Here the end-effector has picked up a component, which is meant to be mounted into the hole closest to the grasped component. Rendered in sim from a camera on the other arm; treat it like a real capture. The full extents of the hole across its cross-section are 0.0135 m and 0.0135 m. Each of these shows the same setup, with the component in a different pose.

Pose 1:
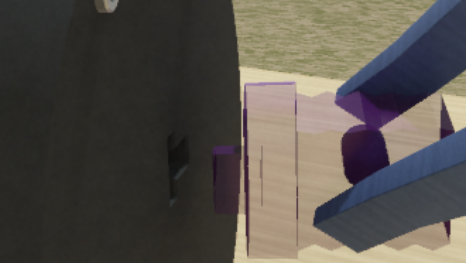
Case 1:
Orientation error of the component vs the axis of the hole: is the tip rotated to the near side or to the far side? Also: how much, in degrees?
11° to the near side

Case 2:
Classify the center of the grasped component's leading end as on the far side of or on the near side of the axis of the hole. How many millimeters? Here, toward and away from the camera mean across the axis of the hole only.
0.2 mm to the far side

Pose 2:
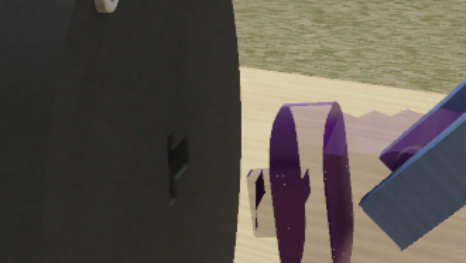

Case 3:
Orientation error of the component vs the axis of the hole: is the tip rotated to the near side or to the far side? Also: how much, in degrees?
2° to the far side

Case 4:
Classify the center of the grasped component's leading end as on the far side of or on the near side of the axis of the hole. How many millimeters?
0.4 mm to the far side

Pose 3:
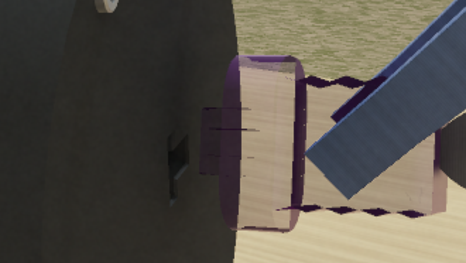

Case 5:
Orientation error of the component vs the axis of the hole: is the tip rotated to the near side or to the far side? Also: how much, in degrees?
4° to the far side

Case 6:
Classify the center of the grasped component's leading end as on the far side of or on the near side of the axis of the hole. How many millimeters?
1.6 mm to the near side

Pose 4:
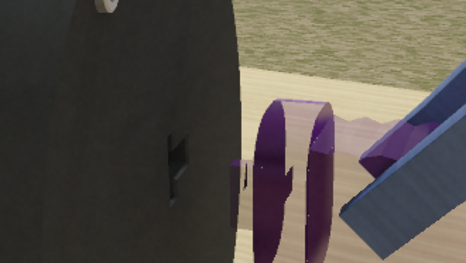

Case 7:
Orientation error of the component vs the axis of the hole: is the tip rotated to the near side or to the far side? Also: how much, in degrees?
2° to the far side

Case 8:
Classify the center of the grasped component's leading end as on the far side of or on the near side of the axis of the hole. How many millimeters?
2.0 mm to the near side

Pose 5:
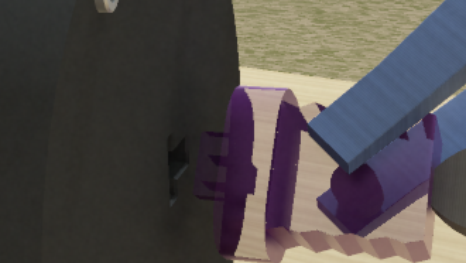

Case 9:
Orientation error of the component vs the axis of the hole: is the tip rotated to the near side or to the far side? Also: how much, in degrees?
1° to the far side

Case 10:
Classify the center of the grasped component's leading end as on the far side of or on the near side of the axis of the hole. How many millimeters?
0.8 mm to the far side

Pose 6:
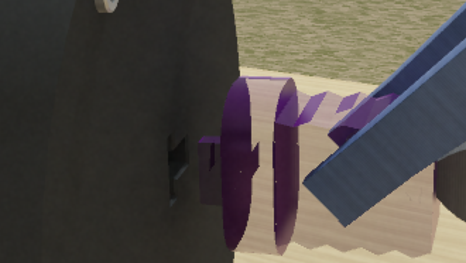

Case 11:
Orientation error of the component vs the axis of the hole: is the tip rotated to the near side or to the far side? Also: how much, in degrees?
0°

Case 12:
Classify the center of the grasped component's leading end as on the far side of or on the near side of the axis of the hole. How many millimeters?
0.0 mm

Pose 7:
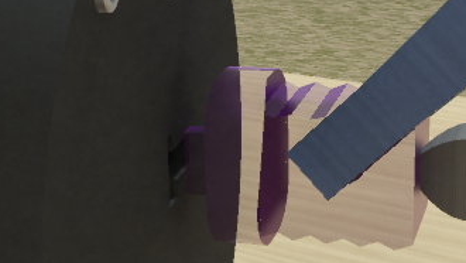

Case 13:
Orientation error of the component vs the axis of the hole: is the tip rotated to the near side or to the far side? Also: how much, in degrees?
2° to the far side

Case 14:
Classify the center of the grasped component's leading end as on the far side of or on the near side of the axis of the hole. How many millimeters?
0.5 mm to the far side
